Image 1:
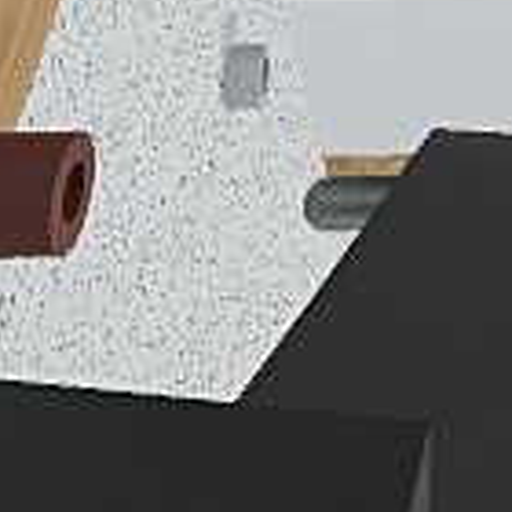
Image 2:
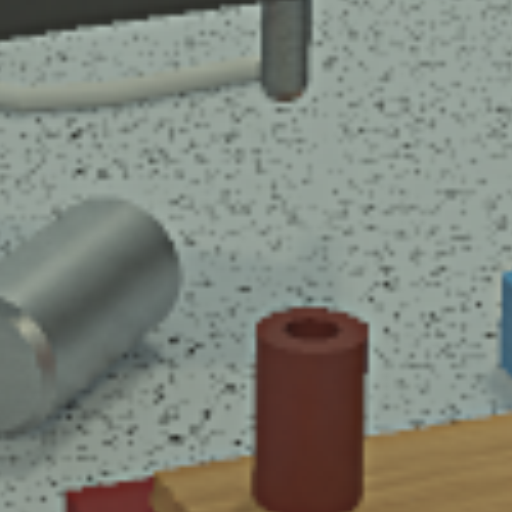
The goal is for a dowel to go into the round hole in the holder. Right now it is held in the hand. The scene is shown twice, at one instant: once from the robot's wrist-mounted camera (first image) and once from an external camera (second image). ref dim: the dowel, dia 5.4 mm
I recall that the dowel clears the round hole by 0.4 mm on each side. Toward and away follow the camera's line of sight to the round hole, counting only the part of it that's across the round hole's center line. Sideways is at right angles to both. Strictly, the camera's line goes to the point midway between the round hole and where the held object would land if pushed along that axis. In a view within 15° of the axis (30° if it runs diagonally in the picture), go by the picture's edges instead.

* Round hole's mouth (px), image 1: (74, 192)
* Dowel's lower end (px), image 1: (303, 204)
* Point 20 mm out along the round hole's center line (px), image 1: (256, 187)
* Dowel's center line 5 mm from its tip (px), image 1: (350, 203)
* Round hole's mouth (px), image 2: (312, 329)
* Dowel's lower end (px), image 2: (283, 101)
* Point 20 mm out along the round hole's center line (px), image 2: (317, 158)
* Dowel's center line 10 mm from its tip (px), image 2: (287, 12)
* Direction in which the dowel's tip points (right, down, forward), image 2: [-0.03, 0.92, 0.38]
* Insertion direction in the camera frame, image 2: [-0.02, 0.93, 0.38]
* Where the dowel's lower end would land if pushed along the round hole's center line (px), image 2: (277, 323)
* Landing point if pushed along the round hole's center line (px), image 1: (58, 211)
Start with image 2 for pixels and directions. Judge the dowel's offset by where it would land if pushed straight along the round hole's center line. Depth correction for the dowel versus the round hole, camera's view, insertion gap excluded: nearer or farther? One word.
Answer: nearer
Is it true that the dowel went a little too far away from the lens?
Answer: Yes
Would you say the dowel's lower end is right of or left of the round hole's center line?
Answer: Left
